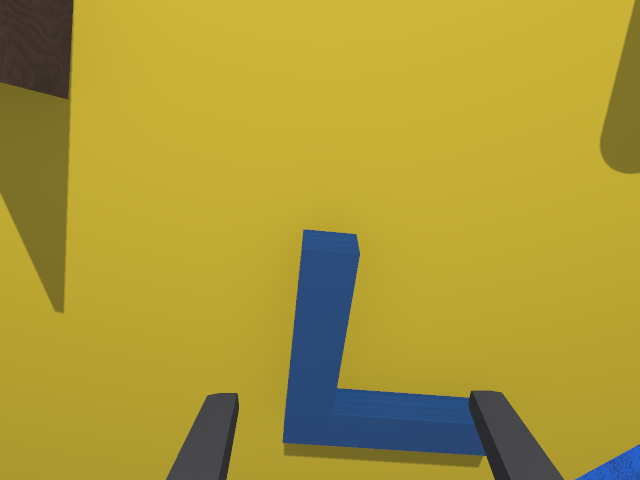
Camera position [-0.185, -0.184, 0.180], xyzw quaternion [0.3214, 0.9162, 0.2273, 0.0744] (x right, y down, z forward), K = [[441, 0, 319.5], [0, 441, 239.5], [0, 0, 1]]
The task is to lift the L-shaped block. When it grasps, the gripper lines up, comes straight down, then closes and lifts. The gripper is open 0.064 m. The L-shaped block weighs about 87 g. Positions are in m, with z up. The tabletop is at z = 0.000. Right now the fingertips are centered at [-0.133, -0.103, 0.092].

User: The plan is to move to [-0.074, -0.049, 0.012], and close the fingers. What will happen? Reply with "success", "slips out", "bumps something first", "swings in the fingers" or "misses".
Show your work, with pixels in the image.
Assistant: Open fingertips: [249, 389] and [372, 387]
Their height above the table: 0.012 m
Way in: clear.
The fingers overlap it by 0.007 m from their tips.
Width at the pads: 0.024 m
Once gripped, the pads press on it about 5° from head-on.
Weight: about 87 g
Center of mass: [362, 382], 0.027 m horizontally from the middle of where it's gripped
The pads can hold that.
Answer: success

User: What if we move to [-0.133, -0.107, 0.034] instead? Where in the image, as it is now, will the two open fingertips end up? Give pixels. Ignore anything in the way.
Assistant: [254, 277] and [418, 276]

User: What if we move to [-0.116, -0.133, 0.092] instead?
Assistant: [110, 366] and [353, 364]
